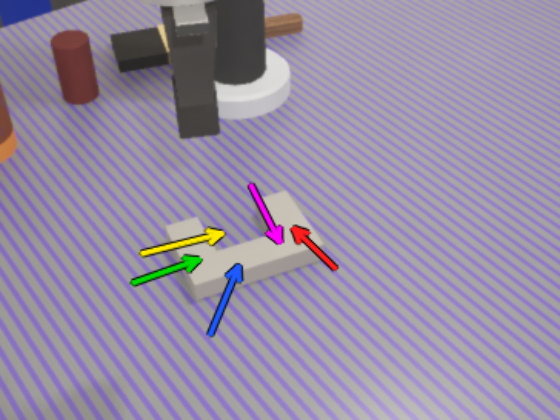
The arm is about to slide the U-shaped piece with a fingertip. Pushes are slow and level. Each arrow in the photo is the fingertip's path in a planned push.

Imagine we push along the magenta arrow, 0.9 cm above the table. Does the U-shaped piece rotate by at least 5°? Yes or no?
Yes
